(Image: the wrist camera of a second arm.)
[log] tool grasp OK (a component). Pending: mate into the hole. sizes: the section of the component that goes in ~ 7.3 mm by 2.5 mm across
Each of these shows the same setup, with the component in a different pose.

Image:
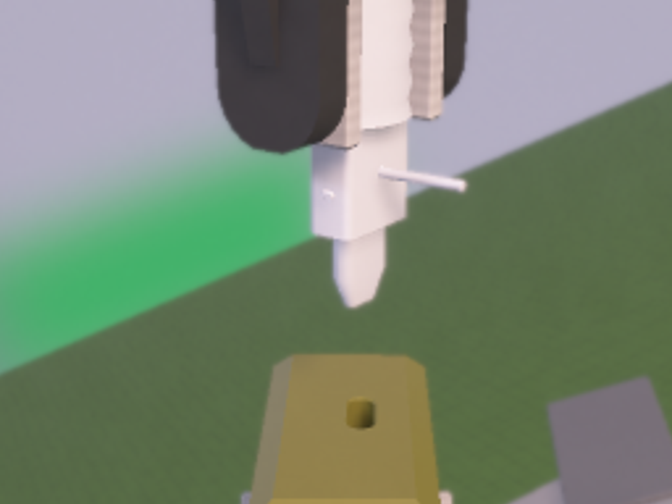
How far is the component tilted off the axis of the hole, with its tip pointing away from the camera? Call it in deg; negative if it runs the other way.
1
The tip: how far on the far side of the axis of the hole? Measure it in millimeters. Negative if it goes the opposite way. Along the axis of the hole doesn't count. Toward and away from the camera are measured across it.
1.6
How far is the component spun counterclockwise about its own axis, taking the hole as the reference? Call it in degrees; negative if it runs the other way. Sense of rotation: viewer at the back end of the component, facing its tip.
-34
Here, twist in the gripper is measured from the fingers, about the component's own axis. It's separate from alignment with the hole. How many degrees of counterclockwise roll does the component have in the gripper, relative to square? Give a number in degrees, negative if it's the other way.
0
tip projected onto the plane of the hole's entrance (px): [358, 406]
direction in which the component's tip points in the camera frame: [0.00, 0.96, 0.29]
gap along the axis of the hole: 11.7 mm

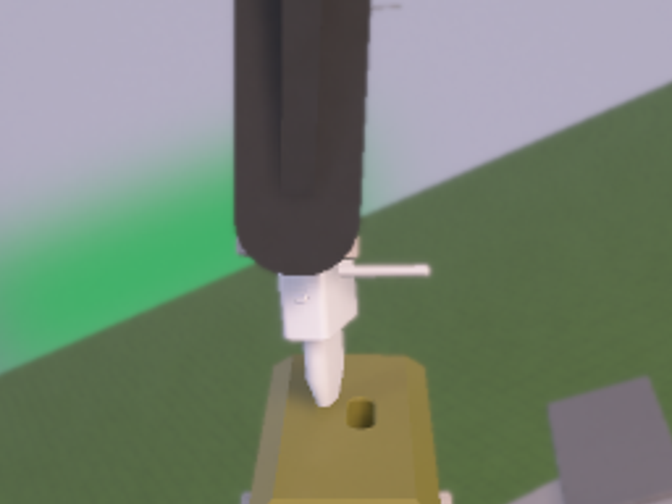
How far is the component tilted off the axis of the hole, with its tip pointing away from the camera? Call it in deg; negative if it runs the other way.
-6
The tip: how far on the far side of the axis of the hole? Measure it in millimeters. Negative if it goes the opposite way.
2.2
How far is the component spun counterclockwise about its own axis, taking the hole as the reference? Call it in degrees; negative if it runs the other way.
-17
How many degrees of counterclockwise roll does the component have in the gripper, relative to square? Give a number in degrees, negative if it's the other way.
-18
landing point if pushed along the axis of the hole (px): [328, 403]
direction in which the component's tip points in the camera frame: [0.08, 0.98, 0.18]
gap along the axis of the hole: 0.3 mm

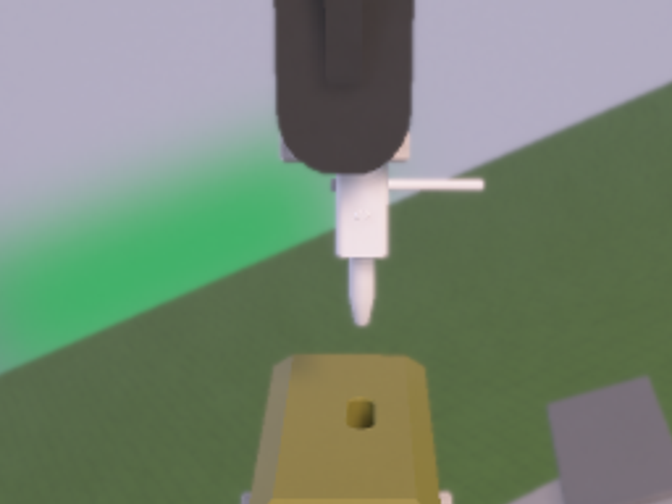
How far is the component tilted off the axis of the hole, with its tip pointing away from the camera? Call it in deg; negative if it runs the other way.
0
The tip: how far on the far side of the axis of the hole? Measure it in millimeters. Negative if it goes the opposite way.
0.0
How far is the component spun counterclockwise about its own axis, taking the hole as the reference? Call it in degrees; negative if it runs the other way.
0
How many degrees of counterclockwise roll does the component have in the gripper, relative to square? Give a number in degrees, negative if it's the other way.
0
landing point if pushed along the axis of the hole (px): [361, 412]
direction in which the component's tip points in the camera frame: [0.00, 0.96, 0.28]
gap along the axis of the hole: 10.4 mm

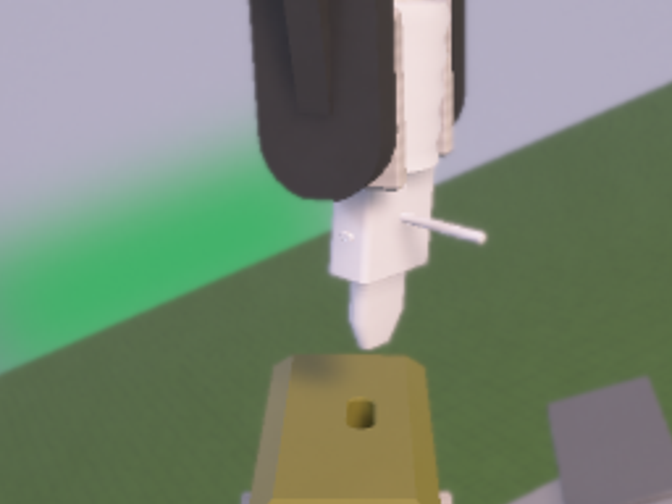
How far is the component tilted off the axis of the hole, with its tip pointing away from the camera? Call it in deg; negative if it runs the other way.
0
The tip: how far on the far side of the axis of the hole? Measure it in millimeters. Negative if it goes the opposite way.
-0.2
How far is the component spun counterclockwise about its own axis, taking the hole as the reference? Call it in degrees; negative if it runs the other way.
-38
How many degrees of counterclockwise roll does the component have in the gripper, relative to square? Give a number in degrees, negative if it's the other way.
-17
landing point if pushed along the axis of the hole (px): [373, 413]
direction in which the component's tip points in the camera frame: [-0.06, 0.96, 0.28]
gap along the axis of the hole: 7.8 mm

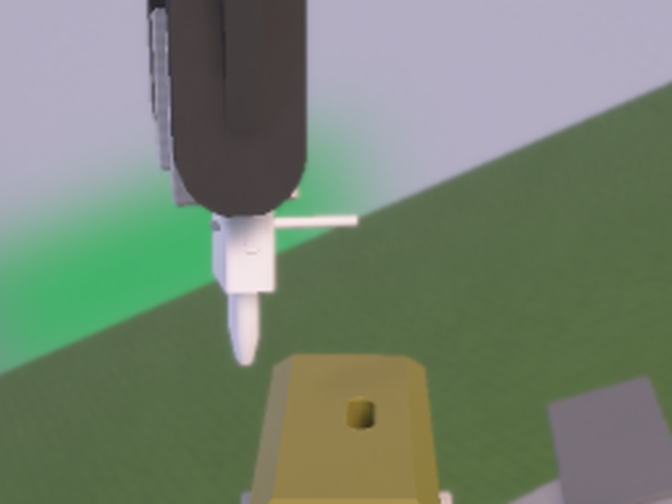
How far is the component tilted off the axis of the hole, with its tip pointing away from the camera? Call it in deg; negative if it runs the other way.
-6
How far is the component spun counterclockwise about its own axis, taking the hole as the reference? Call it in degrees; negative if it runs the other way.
14
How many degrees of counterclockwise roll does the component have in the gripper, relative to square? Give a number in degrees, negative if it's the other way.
0
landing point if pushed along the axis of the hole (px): [244, 413]
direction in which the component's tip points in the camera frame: [0.00, 0.98, 0.18]
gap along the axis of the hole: 6.0 mm

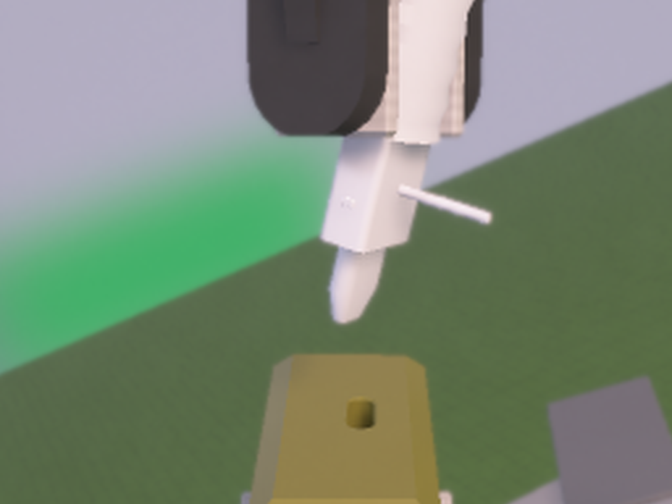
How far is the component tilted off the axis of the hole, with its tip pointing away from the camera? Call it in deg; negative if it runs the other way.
-3
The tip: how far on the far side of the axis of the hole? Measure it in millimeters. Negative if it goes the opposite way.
-3.4
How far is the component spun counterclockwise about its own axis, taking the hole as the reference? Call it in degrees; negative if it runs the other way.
-28
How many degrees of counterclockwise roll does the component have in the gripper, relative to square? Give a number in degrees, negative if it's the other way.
2
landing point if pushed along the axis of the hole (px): [346, 426]
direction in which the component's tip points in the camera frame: [-0.22, 0.95, 0.23]
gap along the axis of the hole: 11.7 mm

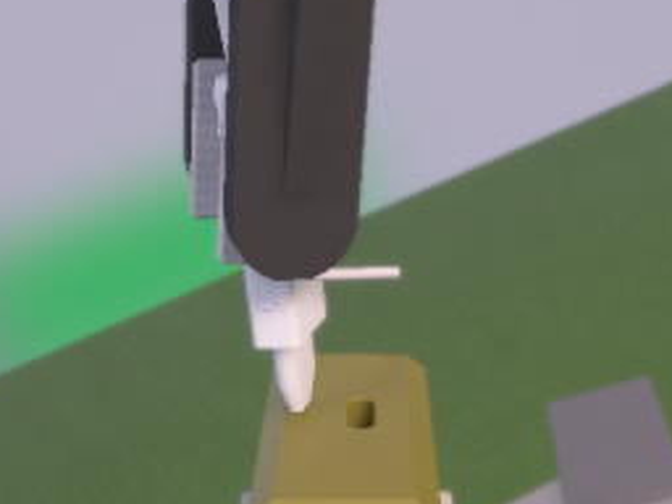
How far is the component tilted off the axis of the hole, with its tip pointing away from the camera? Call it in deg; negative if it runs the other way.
-3
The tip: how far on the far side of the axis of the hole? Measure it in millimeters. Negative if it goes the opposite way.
0.4
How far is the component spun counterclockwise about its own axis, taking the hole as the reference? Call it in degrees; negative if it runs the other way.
-14
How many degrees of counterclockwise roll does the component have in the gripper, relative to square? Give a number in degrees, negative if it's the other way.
-31
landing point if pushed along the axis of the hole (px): [300, 411]
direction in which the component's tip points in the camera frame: [0.11, 0.97, 0.23]
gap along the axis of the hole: 0.7 mm

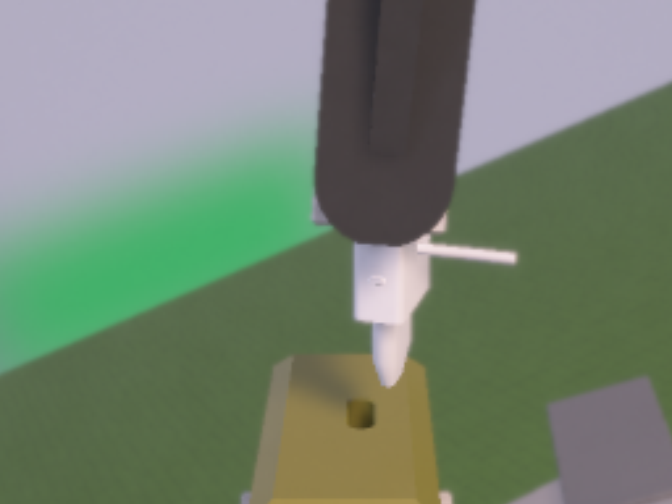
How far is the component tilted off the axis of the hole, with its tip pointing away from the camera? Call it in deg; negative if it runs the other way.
3
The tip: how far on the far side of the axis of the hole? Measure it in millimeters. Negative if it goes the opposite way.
-4.2
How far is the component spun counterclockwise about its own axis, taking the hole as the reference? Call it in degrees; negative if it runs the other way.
-17
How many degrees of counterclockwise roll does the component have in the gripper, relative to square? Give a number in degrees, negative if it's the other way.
-17
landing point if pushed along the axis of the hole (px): [391, 430]
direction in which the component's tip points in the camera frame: [0.00, 0.94, 0.33]
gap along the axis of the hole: 5.6 mm
